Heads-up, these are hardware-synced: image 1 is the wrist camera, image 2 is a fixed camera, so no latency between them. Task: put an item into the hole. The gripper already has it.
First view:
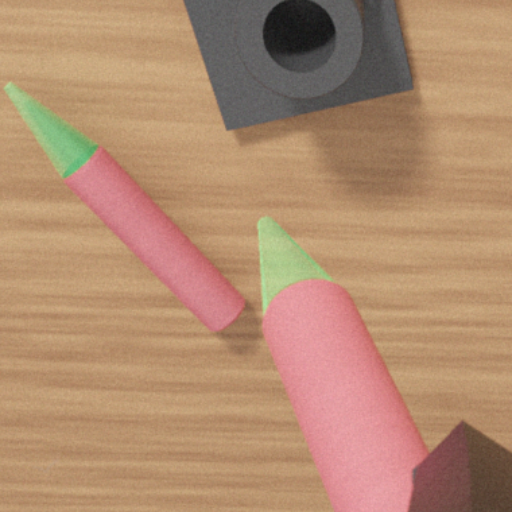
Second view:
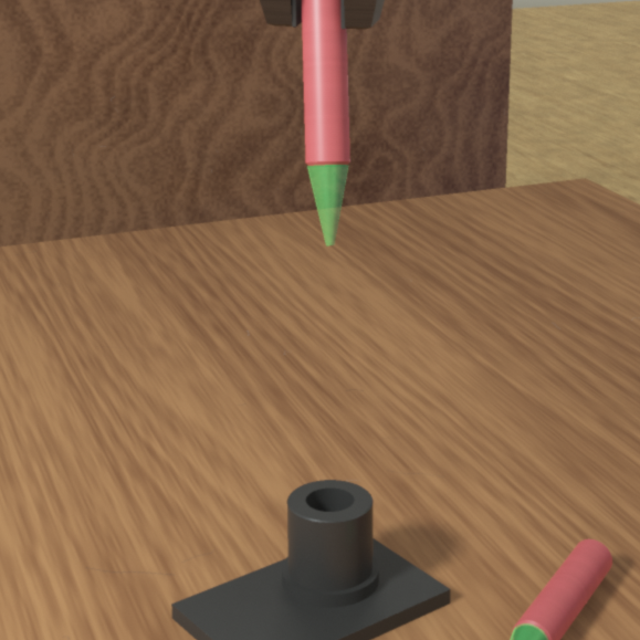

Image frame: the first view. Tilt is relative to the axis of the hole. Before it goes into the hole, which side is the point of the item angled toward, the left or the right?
It's angled toward the left.
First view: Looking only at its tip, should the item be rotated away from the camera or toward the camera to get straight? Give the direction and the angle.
Away from the camera, 3°
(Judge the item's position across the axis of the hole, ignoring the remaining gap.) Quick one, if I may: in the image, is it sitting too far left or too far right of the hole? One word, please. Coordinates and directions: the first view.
left
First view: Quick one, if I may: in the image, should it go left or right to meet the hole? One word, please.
right
